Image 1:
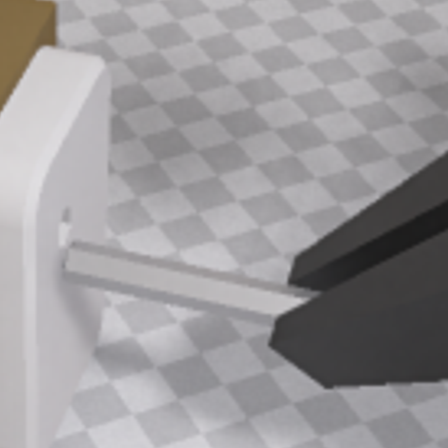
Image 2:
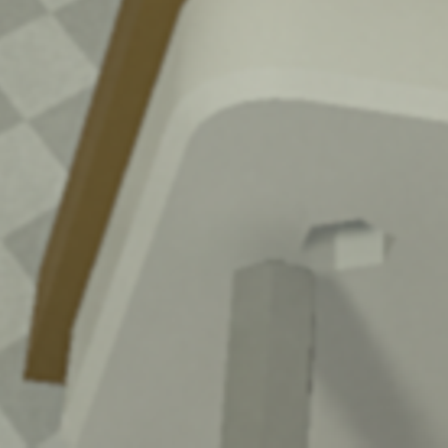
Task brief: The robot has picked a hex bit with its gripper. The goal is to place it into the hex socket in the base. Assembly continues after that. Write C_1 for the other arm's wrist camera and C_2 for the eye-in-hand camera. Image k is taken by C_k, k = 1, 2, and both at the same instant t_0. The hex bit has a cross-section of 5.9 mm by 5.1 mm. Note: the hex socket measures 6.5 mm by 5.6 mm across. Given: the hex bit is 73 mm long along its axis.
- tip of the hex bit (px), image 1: x=68, y=260
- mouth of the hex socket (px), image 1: x=64, y=227
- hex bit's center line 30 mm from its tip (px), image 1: x=280, y=306
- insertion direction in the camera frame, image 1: [-0.95, -0.23, 0.21]
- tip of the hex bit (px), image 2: x=275, y=279
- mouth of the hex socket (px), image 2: x=347, y=244
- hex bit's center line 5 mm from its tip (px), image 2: x=270, y=351
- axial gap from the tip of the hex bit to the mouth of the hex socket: 1.9 mm
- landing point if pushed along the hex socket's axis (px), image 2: x=276, y=252
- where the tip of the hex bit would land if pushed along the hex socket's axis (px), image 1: x=54, y=257
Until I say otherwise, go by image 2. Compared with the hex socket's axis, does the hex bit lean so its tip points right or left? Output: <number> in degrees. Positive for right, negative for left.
0
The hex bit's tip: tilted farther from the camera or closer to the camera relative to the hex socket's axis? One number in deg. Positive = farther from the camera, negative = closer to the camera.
0
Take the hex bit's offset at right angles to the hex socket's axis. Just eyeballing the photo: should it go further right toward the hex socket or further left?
It should go further right.
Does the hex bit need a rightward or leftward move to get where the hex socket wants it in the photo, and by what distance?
Rightward, 4.5 mm
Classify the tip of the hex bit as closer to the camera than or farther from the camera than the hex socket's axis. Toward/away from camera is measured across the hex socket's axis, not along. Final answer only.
farther
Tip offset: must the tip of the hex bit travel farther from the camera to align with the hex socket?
no
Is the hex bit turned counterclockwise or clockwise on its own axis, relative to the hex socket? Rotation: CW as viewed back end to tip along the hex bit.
counterclockwise
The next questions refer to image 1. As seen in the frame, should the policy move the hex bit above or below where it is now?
Above
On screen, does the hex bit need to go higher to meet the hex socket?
Yes
